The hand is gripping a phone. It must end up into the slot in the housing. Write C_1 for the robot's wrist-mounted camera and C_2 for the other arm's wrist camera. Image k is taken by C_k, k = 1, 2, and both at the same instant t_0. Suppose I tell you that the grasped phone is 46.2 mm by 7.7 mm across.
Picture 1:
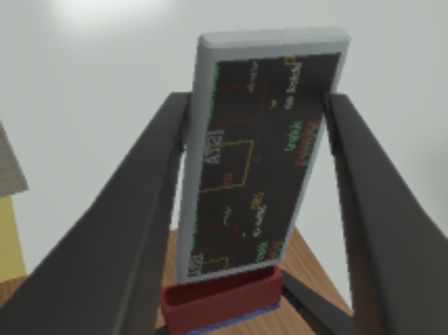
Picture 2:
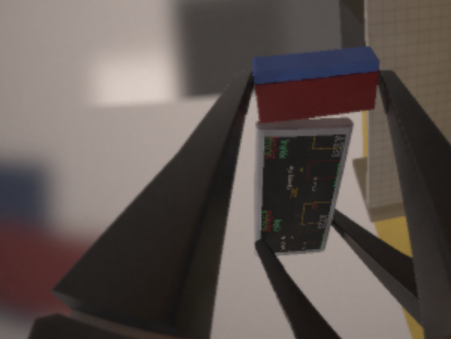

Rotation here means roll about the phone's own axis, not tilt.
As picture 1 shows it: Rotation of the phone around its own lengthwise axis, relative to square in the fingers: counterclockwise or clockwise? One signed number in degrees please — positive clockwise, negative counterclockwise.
-23
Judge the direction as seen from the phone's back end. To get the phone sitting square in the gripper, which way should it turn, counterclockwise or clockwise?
Clockwise
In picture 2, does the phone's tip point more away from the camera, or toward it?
Toward
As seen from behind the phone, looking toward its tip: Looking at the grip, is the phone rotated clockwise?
No
